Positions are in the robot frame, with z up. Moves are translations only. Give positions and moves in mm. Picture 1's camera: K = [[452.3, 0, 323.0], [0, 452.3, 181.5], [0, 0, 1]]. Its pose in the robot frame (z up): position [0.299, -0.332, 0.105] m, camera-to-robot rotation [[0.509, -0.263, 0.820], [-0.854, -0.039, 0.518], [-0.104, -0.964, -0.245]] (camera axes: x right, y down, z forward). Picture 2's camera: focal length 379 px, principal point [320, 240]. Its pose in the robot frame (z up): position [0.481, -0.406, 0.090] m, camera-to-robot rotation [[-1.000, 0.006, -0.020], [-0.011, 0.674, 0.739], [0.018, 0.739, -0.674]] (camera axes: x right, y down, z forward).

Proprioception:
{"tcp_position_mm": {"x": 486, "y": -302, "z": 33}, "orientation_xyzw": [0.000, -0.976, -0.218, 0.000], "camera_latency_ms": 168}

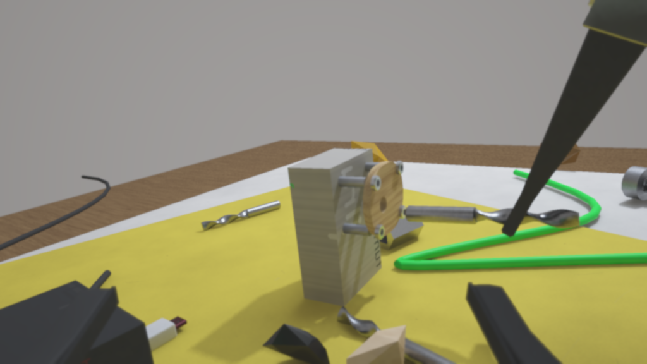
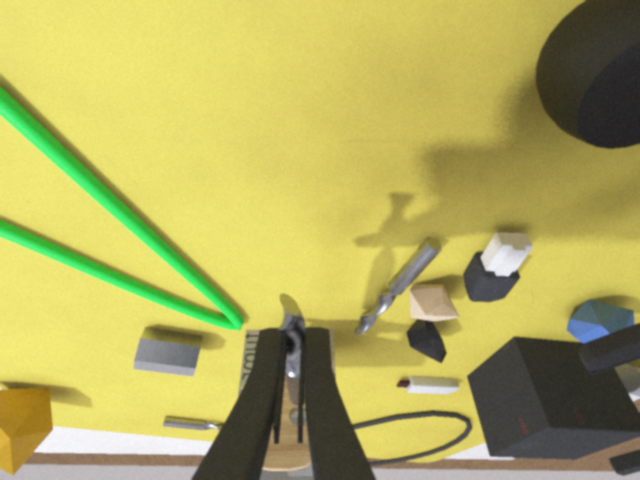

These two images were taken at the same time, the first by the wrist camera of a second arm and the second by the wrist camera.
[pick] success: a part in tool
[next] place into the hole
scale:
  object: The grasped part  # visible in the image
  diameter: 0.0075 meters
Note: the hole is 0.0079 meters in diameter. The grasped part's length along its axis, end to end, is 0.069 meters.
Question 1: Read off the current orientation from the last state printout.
[0.000, -0.976, -0.218, 0.000]
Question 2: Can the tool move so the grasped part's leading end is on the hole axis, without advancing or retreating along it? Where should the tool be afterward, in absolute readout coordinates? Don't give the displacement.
{"x": 486, "y": -302, "z": 36}
